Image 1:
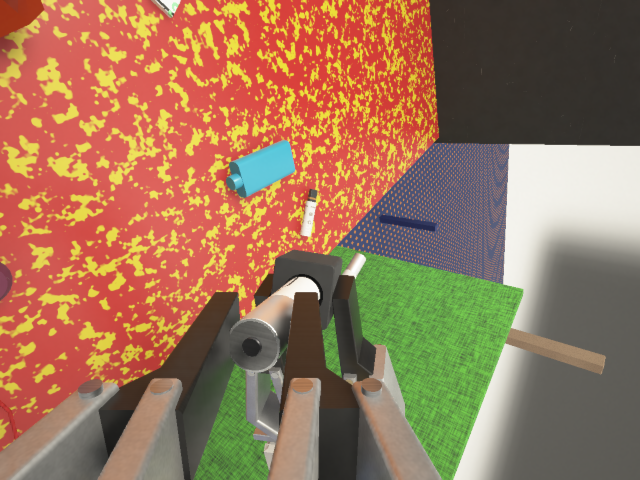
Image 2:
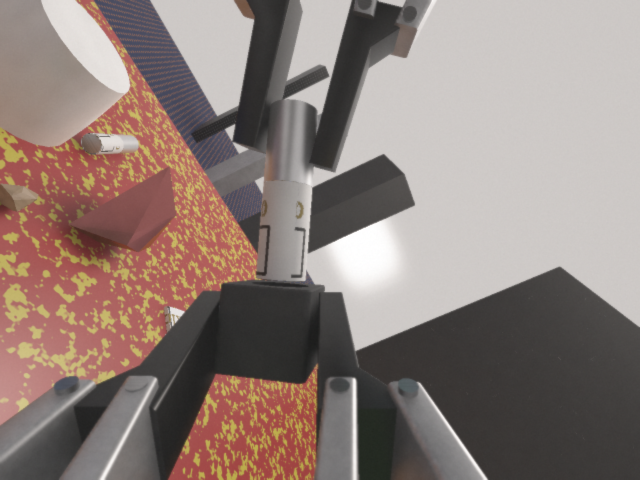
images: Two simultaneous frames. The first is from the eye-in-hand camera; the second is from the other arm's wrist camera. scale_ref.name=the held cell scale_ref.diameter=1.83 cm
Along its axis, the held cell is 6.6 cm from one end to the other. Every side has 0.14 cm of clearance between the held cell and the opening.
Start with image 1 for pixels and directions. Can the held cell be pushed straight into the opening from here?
Yes. It's lined up and straight, so push it straight in.
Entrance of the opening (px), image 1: (302, 294)
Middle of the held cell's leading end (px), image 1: (301, 294)
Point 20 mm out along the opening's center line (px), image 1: (291, 305)
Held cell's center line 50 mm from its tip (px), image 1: (268, 329)
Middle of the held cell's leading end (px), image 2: (280, 280)
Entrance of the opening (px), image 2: (280, 284)
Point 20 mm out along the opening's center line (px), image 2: (284, 230)
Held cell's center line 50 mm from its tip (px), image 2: (291, 147)
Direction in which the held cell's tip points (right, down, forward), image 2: [-0.07, 1.00, -0.06]
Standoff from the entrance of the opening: 1.6 mm
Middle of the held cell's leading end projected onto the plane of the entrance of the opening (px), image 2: (280, 284)
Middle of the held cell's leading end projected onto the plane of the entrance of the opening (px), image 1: (302, 294)
